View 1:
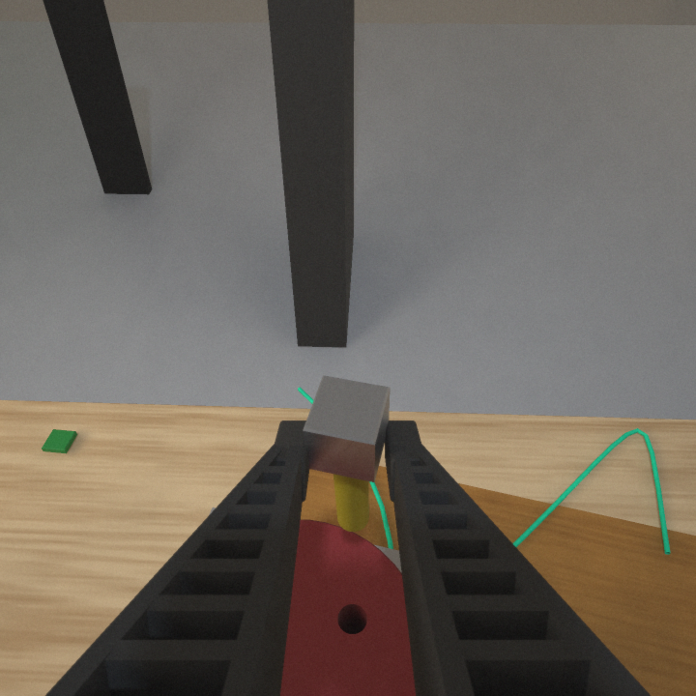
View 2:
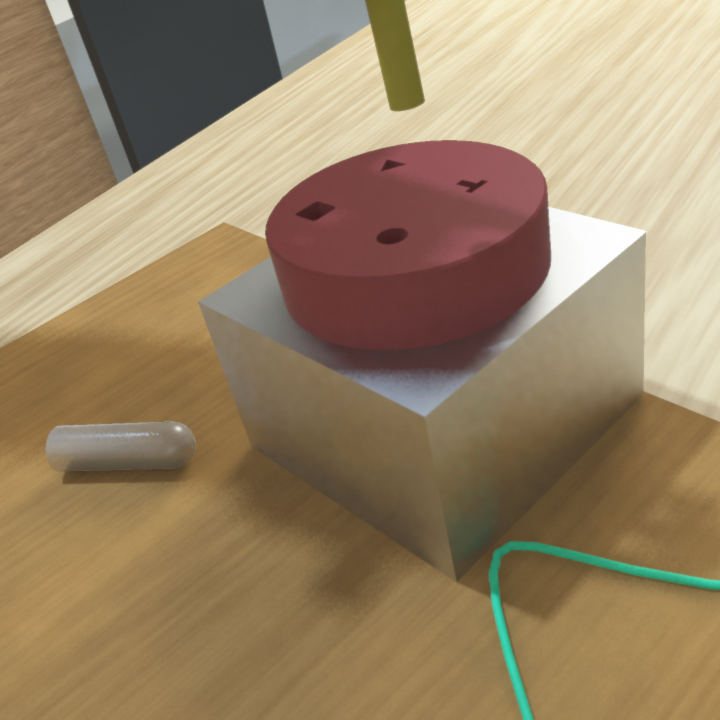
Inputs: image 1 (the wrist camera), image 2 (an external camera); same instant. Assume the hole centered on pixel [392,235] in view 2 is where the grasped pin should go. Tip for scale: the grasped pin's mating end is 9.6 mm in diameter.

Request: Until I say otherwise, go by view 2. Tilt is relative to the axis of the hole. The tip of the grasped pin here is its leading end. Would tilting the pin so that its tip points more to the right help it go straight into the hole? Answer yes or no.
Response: no

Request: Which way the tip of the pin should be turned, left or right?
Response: It should be turned to the left.

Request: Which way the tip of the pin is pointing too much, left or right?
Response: It points too much to the right.

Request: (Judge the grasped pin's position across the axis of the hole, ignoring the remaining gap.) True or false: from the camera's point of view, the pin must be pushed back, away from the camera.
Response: True

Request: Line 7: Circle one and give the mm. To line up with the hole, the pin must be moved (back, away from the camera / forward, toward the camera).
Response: Back, away from the camera, 7.6 mm

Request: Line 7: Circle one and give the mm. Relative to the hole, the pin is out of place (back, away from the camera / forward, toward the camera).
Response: Forward, toward the camera, 7.6 mm

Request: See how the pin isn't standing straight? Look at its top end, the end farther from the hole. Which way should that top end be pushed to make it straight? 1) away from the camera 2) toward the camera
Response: 2

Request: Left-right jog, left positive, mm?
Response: 10.8 mm
